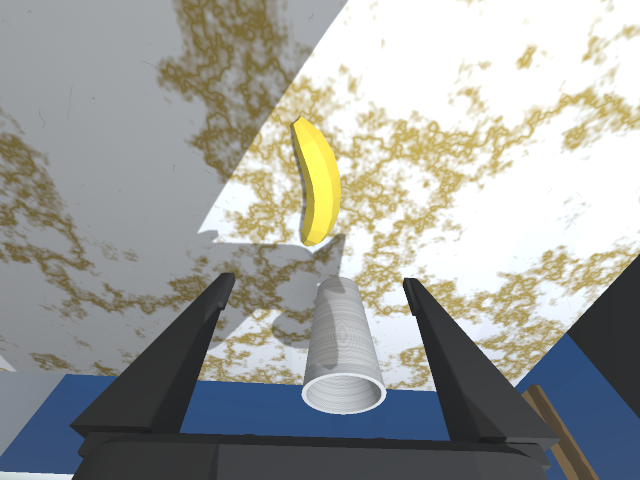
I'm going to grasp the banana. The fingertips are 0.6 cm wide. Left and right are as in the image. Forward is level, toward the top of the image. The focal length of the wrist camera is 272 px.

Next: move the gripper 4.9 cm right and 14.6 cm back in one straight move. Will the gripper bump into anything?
Yes.

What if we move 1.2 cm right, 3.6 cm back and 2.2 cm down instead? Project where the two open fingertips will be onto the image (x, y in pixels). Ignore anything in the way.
[271, 293] and [404, 297]

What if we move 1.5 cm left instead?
[208, 275] and [376, 280]
